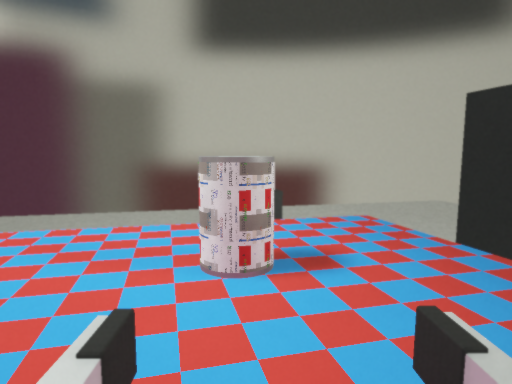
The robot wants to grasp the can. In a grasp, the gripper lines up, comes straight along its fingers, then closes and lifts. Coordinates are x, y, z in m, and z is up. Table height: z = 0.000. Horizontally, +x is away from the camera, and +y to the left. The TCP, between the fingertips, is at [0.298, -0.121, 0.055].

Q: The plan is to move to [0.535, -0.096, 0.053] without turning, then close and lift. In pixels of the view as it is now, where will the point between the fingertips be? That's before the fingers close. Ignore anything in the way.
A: [238, 213]

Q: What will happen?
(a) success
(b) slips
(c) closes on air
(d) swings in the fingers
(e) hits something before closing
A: a
